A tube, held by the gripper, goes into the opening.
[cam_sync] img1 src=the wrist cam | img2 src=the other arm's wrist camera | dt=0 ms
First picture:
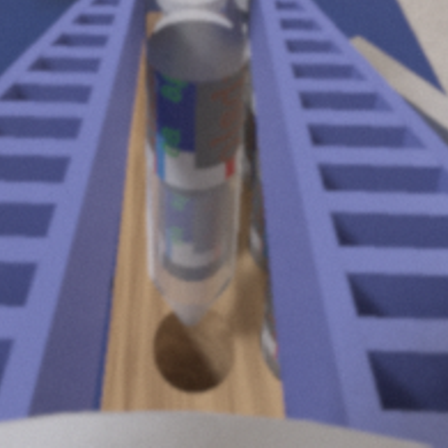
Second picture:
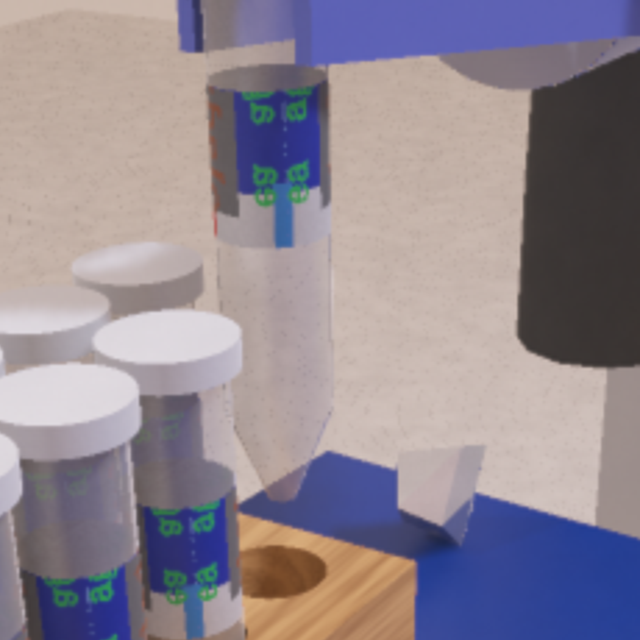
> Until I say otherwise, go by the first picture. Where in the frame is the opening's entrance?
[194, 346]

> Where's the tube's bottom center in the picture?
[190, 314]

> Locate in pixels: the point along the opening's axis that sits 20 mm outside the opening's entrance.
[195, 293]

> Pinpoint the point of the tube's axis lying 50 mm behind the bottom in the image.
[193, 158]

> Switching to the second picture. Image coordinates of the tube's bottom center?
[282, 495]

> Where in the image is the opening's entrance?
[272, 571]

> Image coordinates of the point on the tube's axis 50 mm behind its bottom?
[273, 243]

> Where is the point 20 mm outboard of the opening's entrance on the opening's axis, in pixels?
[268, 480]

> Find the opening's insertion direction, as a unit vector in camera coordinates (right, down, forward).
[0.04, 0.85, 0.52]

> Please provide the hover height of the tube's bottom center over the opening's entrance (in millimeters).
16.0 mm

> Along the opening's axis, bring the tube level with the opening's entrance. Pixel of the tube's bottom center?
[284, 567]

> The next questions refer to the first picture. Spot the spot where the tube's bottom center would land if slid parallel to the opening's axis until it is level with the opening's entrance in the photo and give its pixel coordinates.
[189, 356]

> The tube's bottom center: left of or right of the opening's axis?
Left

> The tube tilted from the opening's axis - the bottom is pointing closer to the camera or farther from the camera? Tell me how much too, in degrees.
0°

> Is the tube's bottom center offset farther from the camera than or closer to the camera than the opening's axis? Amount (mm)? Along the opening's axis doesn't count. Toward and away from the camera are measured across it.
Closer, 2.6 mm

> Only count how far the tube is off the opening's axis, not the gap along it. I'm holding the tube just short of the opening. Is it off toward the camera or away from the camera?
It's off toward the camera.

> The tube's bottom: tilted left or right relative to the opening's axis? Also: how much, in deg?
0°

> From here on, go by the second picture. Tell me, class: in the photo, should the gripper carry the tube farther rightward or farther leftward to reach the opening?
It should carry it farther leftward.
